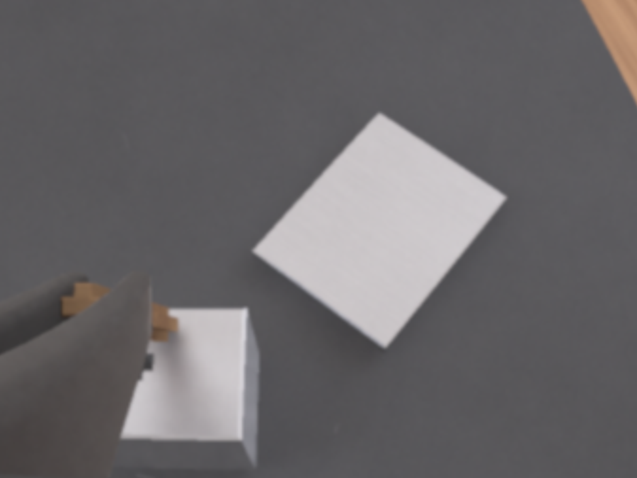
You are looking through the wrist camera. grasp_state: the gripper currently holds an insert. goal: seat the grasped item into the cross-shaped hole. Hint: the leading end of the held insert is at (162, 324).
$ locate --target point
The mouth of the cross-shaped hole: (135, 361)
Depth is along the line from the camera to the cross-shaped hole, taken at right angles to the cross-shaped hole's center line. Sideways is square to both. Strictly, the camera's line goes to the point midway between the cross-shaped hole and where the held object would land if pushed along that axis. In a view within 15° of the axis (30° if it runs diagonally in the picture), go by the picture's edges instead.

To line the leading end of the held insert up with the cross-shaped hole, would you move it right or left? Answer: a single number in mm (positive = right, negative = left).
-11
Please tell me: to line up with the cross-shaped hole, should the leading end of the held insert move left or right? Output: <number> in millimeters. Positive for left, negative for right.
11
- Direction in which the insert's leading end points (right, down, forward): [0.00, 0.09, 1.00]
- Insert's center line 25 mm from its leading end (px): (140, 319)
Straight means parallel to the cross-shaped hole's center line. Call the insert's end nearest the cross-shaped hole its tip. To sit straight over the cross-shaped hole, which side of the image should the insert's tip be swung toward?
Left
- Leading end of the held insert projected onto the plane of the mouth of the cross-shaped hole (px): (164, 329)
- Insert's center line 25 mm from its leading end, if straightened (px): (142, 286)
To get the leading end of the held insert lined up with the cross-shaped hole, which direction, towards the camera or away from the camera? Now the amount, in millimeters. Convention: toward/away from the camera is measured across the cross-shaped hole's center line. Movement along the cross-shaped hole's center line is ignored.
3 mm towards
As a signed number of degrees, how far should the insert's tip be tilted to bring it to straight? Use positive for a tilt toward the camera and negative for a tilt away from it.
+15°
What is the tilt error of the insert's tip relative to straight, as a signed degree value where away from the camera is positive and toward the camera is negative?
+15°
